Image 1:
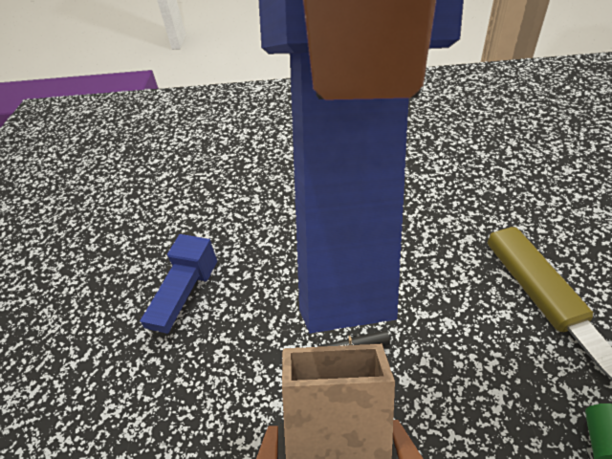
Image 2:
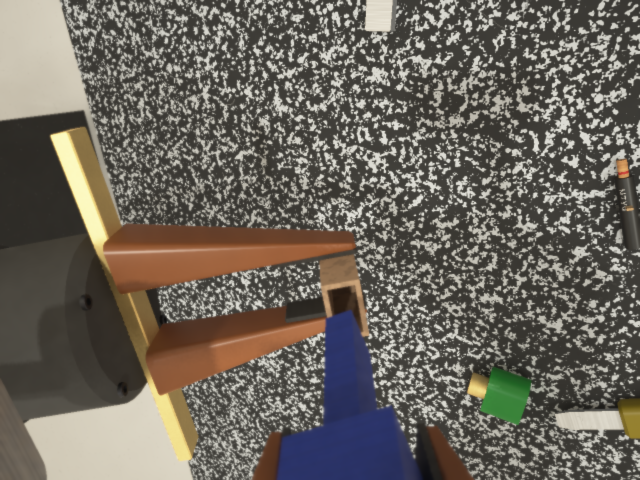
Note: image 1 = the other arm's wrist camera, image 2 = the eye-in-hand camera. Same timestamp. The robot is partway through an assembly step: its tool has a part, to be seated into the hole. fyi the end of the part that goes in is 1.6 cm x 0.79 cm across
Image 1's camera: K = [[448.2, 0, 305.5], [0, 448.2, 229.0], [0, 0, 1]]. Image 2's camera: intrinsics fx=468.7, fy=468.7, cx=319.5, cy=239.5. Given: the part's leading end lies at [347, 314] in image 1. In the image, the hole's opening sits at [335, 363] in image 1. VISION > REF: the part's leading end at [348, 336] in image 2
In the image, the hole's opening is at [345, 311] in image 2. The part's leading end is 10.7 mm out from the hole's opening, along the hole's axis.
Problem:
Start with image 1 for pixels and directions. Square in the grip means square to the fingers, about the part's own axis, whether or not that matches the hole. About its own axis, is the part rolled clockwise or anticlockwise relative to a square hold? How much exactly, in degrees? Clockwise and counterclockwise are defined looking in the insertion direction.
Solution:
20° anticlockwise
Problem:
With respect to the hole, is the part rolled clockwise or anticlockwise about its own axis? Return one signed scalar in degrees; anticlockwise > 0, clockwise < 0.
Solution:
11
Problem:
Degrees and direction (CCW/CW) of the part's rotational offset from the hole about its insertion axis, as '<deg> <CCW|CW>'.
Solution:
11 CCW
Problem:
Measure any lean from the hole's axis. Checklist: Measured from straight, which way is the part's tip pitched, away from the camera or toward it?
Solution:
The tip is pitched 2° away from the camera.
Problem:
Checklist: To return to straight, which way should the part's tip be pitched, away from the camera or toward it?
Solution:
The tip should be pitched 2° toward the camera.
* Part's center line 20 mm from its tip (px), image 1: [347, 210]
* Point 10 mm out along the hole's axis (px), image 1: [334, 317]
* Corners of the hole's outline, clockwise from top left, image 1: [290, 352], [375, 348], [384, 376], [291, 380]
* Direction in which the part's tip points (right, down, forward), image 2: [0.02, -0.36, 0.93]
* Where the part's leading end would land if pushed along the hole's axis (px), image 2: [345, 317]
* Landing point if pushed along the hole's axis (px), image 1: [347, 364]
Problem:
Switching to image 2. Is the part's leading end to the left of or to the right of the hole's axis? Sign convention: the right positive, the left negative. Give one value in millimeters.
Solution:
0
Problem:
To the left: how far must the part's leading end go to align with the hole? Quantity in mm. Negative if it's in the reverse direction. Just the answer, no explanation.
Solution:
0
